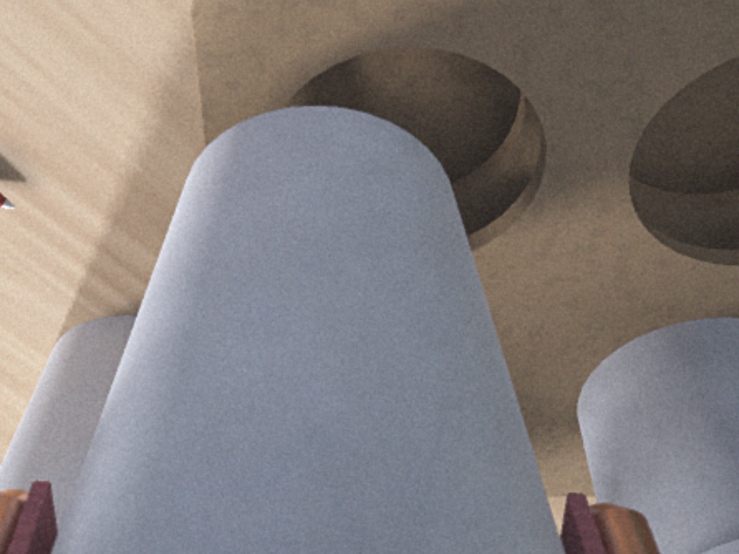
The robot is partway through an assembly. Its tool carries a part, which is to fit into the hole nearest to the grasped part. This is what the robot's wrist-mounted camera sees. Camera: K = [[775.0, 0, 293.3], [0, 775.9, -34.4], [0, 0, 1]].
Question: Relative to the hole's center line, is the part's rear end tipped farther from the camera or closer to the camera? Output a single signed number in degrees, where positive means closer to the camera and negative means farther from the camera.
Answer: -1.6
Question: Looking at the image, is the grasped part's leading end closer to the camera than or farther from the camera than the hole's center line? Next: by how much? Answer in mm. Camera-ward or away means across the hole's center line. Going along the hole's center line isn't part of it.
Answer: Farther, 2.2 mm
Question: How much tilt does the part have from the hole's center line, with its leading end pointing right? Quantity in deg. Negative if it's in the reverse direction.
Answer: 1.3
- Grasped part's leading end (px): [317, 213]
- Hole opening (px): [404, 165]
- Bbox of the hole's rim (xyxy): [265, 48, 546, 265]
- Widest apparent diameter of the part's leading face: 271 px
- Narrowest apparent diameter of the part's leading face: 198 px
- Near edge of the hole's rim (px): [399, 47]
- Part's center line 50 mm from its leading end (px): [310, 516]
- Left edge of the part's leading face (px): [185, 218]
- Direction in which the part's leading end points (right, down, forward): [0.05, -0.47, 0.88]
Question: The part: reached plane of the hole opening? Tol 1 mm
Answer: No
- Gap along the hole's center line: 8.9 mm
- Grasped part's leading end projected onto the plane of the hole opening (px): [317, 179]
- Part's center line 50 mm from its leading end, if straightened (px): [319, 510]
